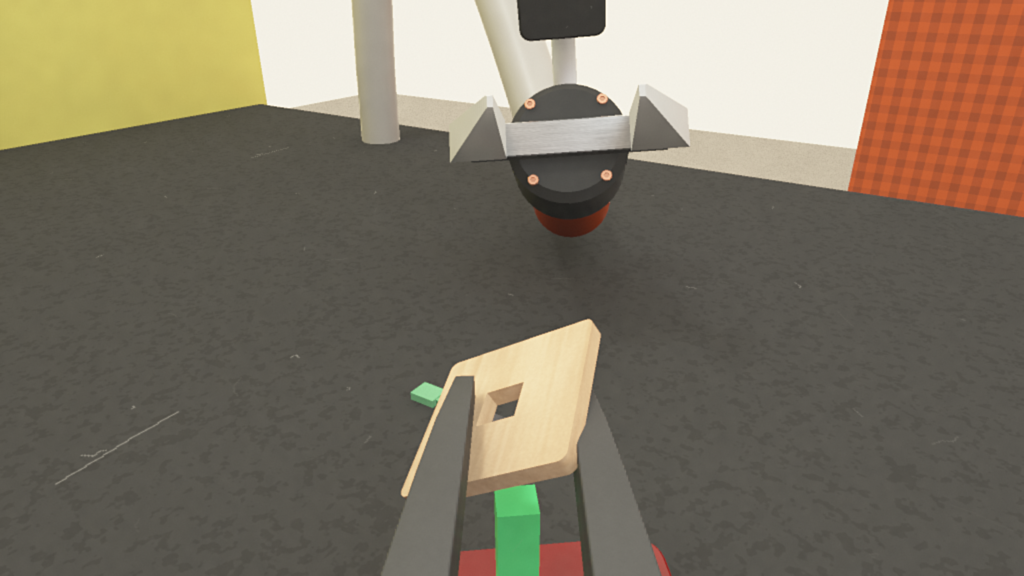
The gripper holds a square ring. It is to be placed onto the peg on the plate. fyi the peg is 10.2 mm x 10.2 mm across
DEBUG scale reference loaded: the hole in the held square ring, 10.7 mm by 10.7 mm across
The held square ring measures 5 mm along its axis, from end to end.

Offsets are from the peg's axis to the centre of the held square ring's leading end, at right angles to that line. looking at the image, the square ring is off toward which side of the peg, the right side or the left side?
the left side
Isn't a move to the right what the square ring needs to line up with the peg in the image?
Yes
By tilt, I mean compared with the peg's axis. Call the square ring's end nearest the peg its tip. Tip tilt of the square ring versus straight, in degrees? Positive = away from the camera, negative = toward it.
+4.8°
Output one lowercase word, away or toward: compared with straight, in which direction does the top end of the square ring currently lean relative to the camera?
toward
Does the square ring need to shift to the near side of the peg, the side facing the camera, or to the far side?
near
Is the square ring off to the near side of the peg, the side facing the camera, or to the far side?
far
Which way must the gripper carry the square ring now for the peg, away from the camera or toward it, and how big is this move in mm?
Toward the camera, 3.2 mm.
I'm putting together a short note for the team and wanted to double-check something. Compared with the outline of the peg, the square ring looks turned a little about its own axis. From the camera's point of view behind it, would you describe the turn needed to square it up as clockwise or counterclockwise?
Counterclockwise
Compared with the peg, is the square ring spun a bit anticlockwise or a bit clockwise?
clockwise
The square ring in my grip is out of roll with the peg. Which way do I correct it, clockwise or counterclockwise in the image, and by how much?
Counterclockwise, by 21.5°.
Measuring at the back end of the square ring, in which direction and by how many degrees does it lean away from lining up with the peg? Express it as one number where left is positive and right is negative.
+31.5°
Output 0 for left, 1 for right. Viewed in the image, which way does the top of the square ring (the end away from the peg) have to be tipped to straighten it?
1
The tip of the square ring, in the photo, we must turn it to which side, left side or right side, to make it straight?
left
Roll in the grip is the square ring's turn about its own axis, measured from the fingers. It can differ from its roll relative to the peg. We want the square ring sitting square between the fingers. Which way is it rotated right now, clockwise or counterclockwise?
Right now it's rotated clockwise, by 13.9°.
